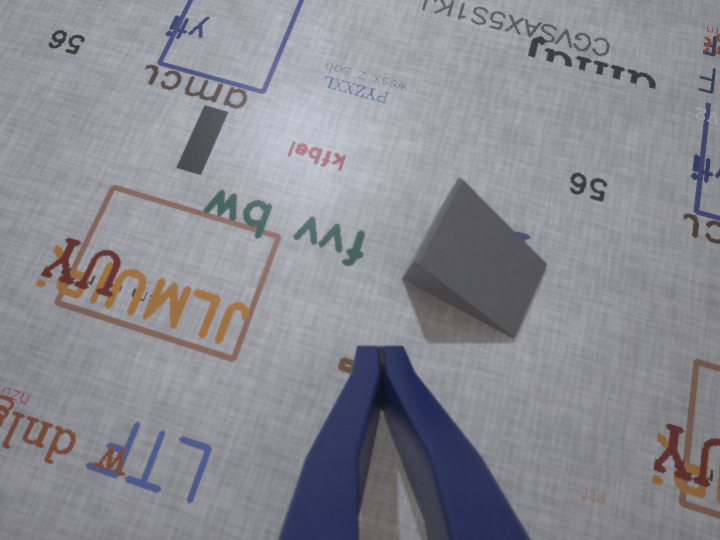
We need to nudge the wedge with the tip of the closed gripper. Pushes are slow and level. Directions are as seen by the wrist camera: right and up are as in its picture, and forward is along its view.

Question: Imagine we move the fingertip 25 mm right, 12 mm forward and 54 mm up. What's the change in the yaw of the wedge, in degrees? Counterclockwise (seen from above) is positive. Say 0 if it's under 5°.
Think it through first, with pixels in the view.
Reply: The push goes from [379, 368] to [430, 246].
In the view, it goes mostly up.
The center of mass is at [465, 257].
The push's line passes left of the center of mass.
Pushing up, left of the center of mass, turns it clockwise.
Answer: -37
